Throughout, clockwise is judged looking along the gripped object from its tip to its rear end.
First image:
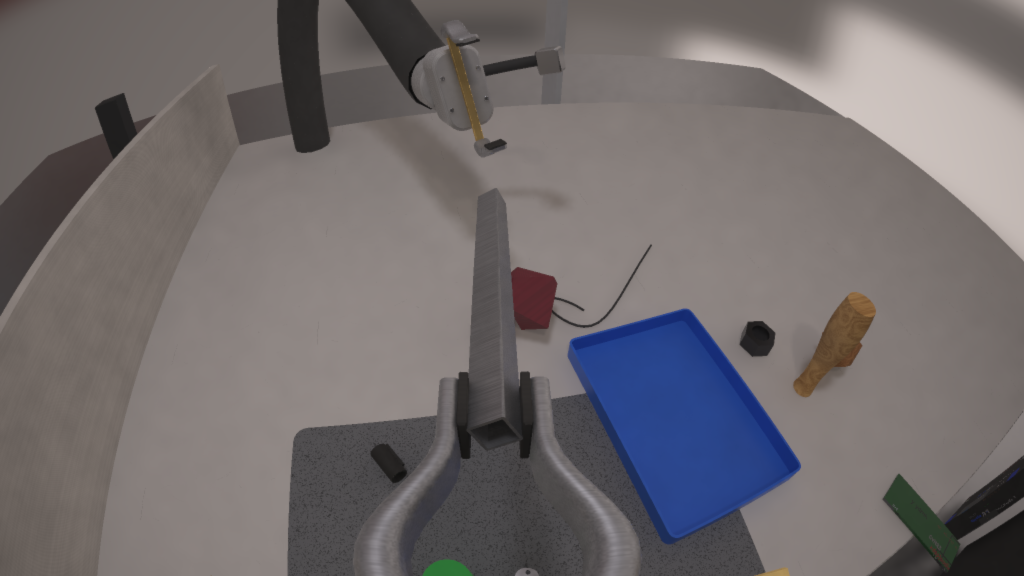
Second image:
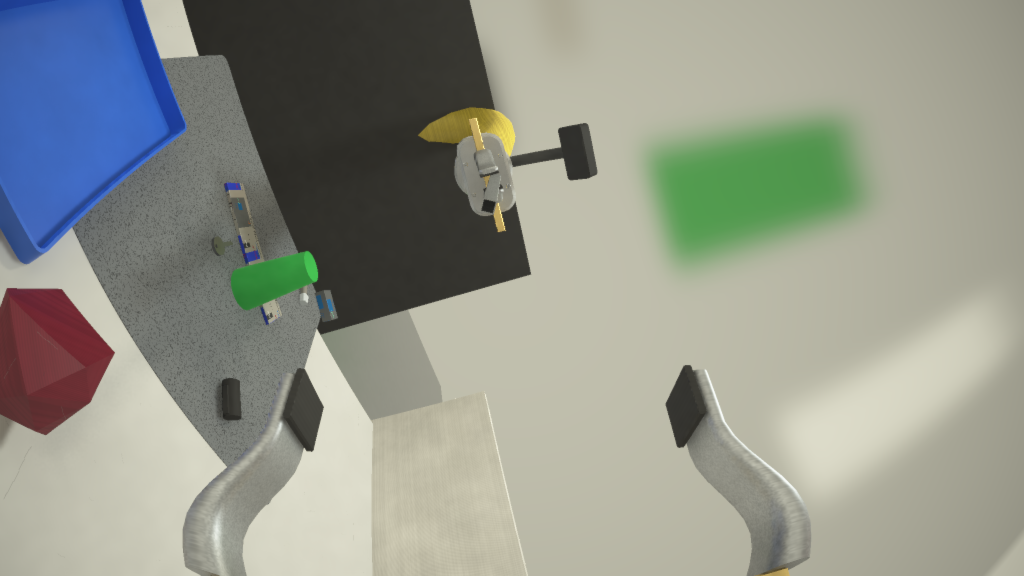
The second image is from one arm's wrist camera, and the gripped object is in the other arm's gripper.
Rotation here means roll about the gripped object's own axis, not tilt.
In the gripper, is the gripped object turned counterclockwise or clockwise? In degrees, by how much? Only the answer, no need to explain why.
Clockwise, 28°
